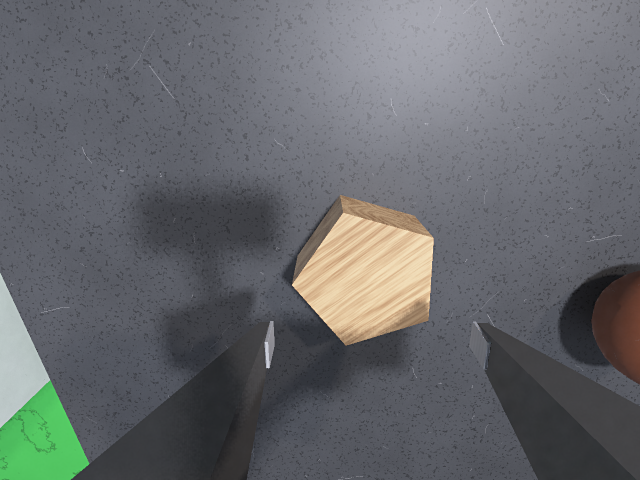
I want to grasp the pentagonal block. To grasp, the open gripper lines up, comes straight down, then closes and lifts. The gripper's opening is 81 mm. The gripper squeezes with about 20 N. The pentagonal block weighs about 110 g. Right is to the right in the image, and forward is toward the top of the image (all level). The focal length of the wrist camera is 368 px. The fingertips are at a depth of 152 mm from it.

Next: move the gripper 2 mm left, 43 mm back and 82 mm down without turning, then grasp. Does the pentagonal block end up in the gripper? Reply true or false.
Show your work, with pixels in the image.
Open fingertips: (290, 319) and (413, 319)
Their height above the table: 11 mm
Way in: clear.
The fingers overlap it by 33 mm from their tips.
They meet a corner or a slope.
That's too steep for friction to hold.
Answer: false
